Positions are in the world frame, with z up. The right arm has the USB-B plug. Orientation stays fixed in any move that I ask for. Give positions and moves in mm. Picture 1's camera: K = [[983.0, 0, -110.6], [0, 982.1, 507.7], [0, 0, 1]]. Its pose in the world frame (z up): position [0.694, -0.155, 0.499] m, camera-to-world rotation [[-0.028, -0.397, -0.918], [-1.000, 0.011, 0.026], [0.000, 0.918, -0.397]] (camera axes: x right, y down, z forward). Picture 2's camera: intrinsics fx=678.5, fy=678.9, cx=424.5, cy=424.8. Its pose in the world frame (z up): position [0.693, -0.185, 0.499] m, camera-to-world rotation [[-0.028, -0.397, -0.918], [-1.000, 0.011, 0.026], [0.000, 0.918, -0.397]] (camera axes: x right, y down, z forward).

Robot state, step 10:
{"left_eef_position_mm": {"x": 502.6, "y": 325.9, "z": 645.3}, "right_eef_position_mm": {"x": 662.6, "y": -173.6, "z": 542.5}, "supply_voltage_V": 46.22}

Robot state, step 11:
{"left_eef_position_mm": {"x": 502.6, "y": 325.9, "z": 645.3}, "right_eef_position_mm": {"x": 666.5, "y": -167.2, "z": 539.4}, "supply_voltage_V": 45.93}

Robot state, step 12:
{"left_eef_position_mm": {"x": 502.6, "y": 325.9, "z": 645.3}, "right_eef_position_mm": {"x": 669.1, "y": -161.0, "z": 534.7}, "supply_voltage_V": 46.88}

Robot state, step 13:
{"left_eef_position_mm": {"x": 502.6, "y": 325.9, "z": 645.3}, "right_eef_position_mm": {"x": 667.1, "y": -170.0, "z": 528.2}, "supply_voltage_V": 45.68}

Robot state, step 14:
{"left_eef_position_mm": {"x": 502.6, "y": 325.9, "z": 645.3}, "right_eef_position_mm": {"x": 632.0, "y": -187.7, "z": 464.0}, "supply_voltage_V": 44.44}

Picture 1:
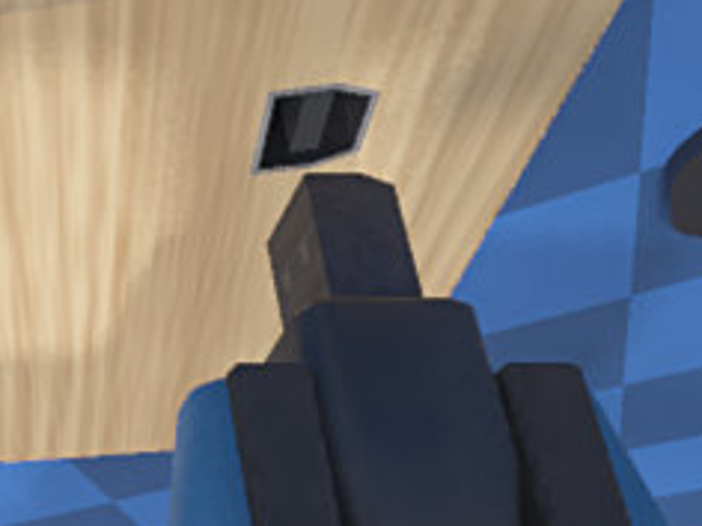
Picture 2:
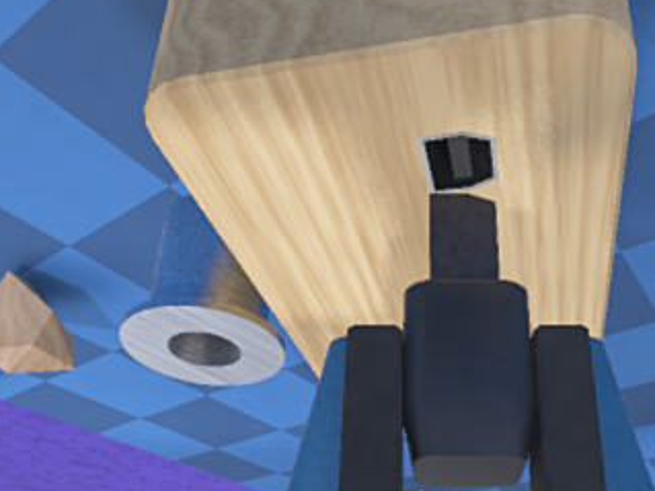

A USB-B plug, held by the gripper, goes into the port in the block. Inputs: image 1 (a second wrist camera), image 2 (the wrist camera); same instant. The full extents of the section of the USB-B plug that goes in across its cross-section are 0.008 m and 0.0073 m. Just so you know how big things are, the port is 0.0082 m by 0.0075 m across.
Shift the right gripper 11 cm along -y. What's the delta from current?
{"x": 0.0, "y": -110.0, "z": 0.0}
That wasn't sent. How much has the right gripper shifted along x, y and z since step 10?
{"x": -30.6, "y": -14.1, "z": -78.5}
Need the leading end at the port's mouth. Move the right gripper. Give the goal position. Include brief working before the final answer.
Now at {"x": 632.0, "y": -187.7, "z": 464.0}
Move by {"x": 0.0, "y": -0.1, "z": -8.0}
x: 632.0 + 0.0 = 632.0
y: -187.7 - 0.1 = -187.8
z: 464.0 - 8.0 = 456.0
Answer: {"x": 632.0, "y": -187.8, "z": 456.0}
